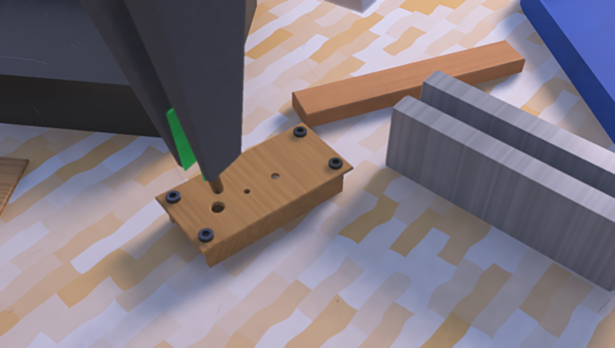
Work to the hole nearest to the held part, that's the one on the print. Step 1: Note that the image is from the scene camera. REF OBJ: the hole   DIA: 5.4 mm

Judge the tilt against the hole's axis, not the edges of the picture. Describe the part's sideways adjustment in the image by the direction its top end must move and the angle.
Right, 4.5°
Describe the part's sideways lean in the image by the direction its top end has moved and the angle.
Left, 4.5°
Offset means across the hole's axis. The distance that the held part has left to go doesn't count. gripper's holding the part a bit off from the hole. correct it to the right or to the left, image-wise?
to the left
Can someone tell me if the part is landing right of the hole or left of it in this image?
It's landing right of it.
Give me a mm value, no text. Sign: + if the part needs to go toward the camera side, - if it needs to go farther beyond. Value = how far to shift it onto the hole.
1.0
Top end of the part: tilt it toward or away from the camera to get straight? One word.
away
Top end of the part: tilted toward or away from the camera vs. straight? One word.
toward
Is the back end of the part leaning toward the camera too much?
Yes
